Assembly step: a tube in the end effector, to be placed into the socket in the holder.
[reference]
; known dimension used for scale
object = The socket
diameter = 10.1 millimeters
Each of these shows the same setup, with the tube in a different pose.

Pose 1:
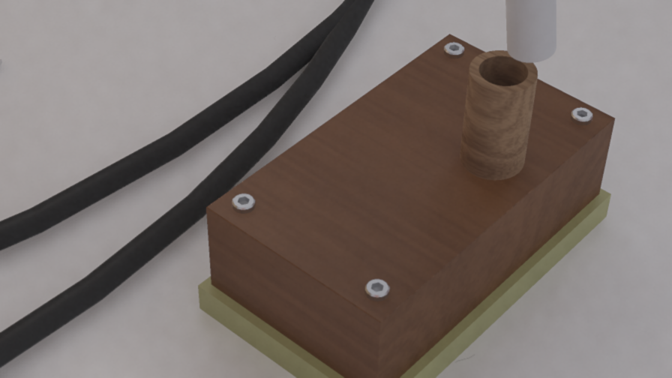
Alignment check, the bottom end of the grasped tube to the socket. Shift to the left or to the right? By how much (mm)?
4.9 mm left

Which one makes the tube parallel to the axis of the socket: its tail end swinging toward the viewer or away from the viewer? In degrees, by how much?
3° away

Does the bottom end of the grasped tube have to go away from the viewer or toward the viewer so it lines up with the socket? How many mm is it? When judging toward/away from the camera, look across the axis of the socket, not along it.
1.0 mm toward
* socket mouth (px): (503, 70)

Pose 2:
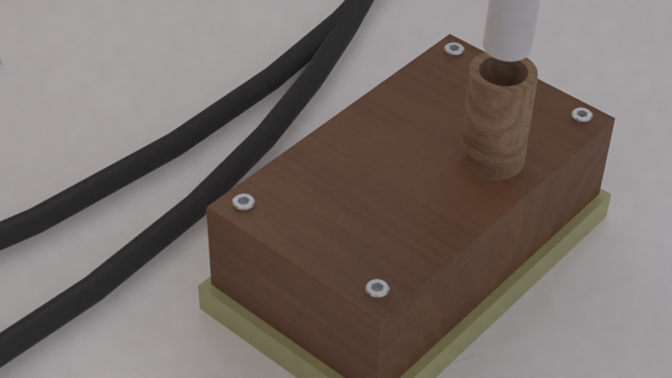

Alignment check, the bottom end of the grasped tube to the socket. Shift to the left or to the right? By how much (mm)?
0.0 mm

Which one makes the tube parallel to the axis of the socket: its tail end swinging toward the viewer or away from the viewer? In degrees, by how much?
2° away

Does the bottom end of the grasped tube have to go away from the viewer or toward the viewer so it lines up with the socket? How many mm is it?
0.1 mm away
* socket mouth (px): (503, 70)

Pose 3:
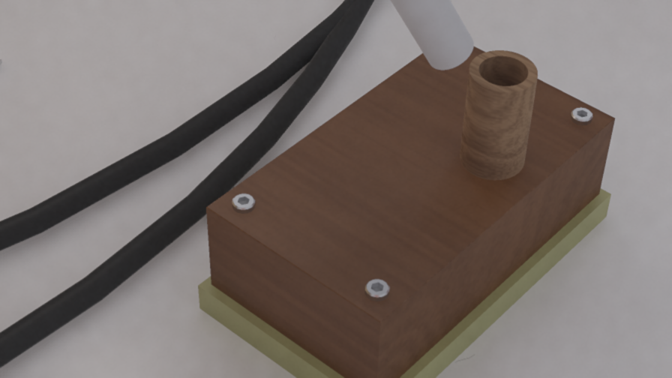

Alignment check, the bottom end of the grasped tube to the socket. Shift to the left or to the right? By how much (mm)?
11.0 mm right

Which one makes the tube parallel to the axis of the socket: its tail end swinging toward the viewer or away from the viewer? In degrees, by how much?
11° away

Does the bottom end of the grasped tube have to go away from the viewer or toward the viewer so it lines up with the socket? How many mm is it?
2.5 mm away
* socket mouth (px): (503, 70)

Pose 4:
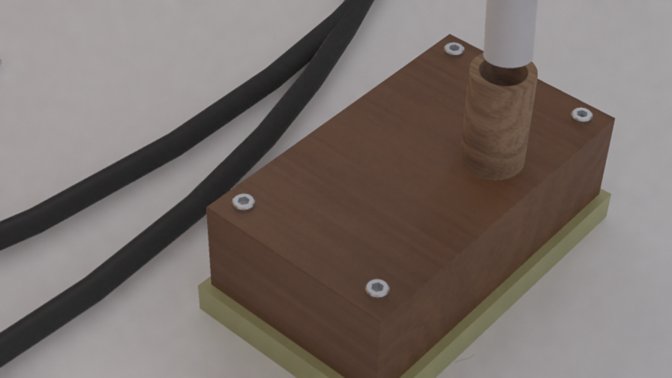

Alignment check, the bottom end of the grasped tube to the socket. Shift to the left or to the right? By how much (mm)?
0.5 mm left

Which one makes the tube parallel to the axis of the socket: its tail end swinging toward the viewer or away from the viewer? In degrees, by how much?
7° toward

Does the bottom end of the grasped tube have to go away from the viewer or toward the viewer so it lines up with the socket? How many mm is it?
3.6 mm away
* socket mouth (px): (503, 70)

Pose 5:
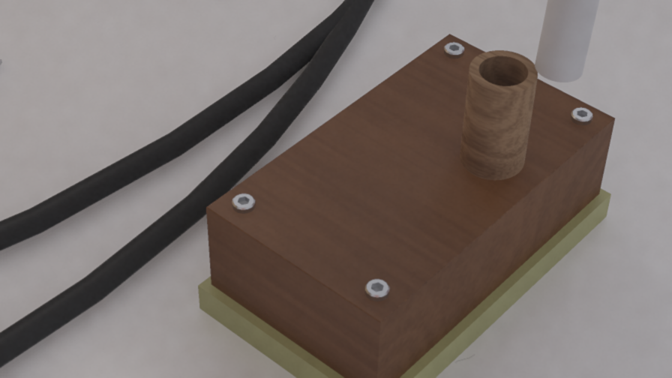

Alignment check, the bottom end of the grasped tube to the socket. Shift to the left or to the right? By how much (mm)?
11.0 mm left

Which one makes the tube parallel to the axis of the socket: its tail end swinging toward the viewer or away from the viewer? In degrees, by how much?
2° toward

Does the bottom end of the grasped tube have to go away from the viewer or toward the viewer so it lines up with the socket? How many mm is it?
2.9 mm toward
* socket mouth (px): (503, 70)
